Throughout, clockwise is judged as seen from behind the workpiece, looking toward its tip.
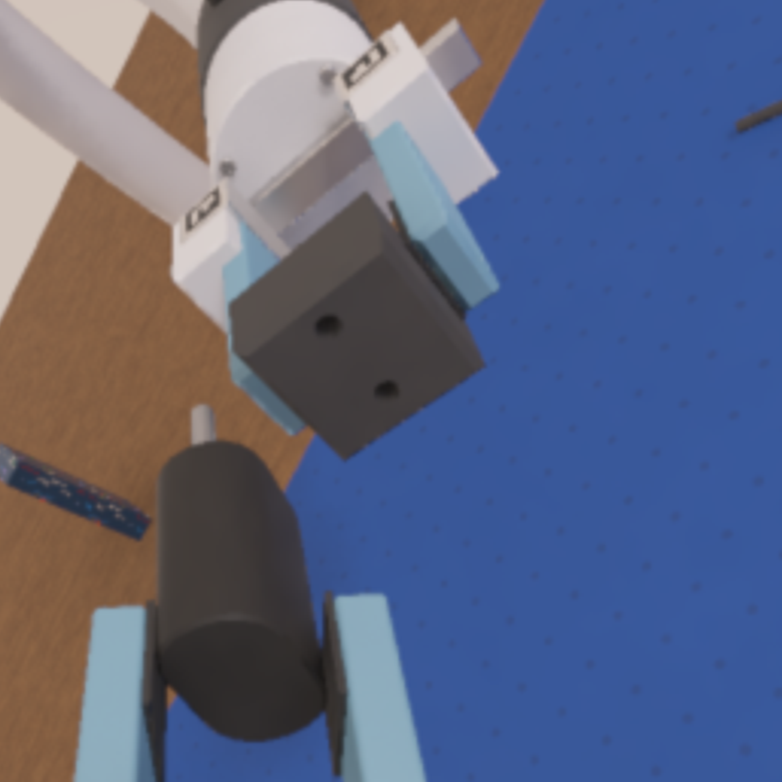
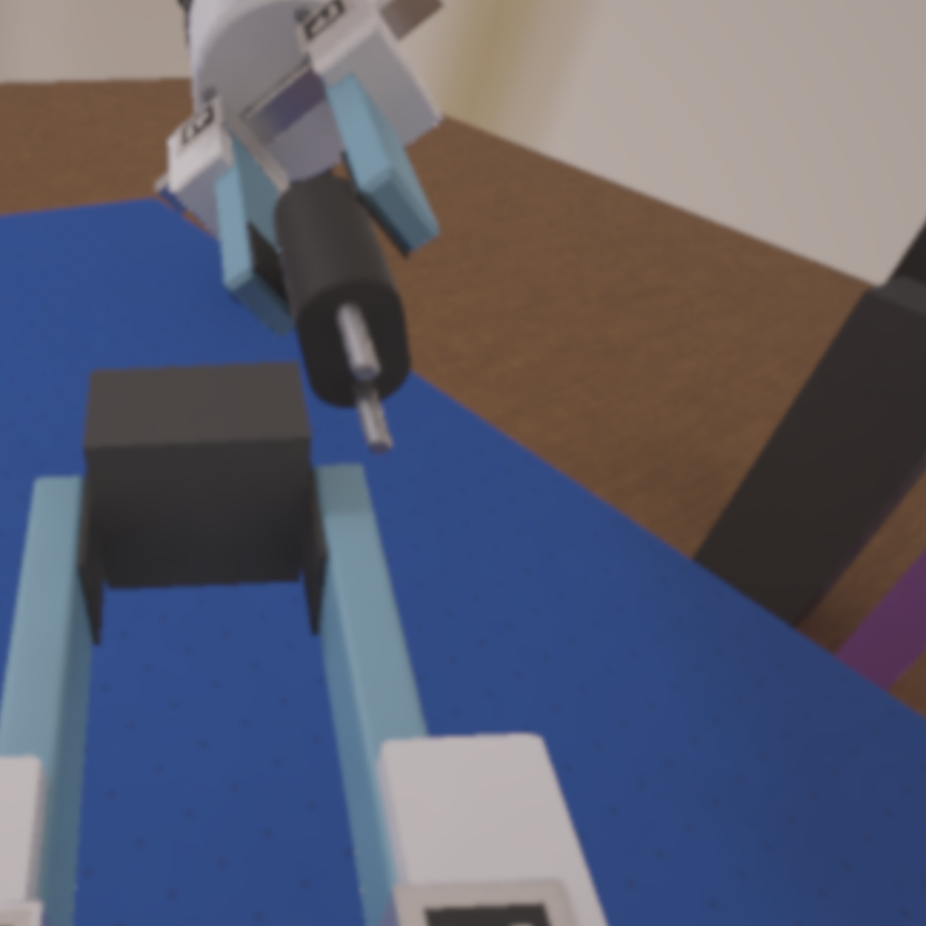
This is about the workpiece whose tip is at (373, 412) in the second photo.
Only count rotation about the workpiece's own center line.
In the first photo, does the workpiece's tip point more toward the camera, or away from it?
Away

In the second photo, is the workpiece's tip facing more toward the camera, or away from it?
Toward

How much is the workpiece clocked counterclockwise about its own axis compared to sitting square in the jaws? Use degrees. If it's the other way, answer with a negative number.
25
